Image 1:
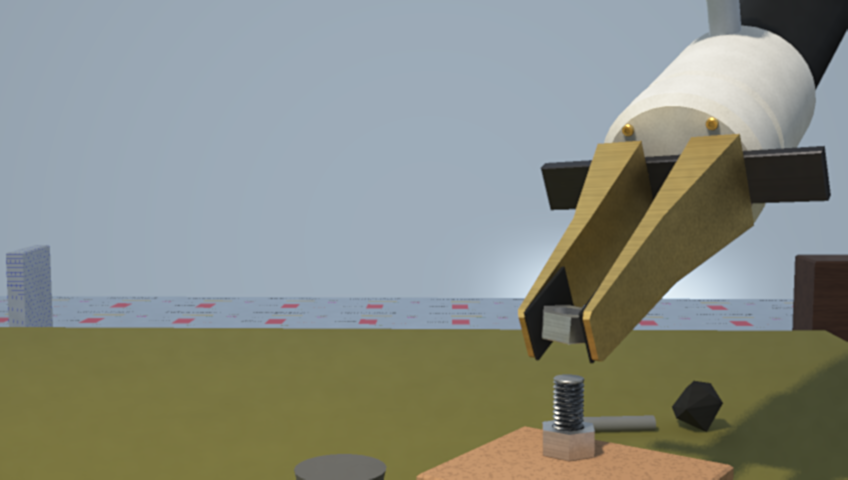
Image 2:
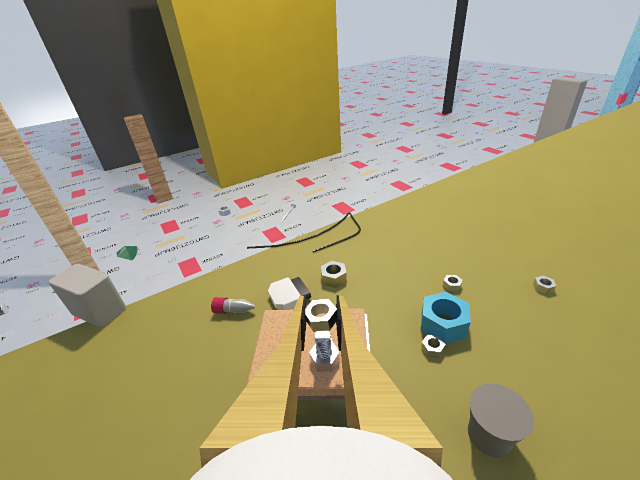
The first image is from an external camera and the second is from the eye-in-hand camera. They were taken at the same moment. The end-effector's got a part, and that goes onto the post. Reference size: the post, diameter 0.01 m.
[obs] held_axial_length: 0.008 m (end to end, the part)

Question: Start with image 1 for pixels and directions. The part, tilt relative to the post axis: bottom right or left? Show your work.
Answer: Bottom at (567, 337)
10 mm back along its center line: (570, 306)
If it were straight, that would be at (567, 306)
The difference has a component of 2.2 px right
At about 3.22 px/mm, that's 2.2 / 3.22 = 0.7 mm
Its top leans asin(0.7 / 10) = 4° that way, so its bottom points left
Answer: left
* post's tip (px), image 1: (568, 377)
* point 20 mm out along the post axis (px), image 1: (569, 315)
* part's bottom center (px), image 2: (322, 320)
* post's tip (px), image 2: (322, 335)
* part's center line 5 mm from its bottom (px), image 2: (320, 314)
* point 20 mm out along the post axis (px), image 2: (320, 311)
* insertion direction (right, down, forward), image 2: [0.07, 0.81, 0.59]
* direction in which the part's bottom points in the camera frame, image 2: [0.15, 0.80, 0.58]
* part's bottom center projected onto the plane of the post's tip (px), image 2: (323, 335)
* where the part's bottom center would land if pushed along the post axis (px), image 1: (566, 377)
